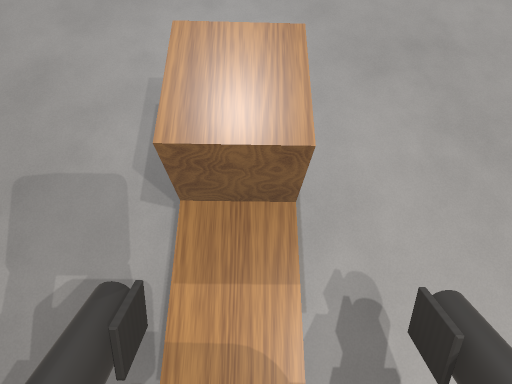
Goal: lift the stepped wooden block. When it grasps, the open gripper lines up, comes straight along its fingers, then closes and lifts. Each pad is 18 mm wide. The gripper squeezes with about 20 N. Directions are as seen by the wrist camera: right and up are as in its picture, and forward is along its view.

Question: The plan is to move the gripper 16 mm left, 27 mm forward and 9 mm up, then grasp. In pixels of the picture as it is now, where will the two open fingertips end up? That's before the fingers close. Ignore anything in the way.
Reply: [129, 255] and [339, 261]

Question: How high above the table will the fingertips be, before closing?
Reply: 11 mm

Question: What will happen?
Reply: It's held firmly, and lifts cleanly.
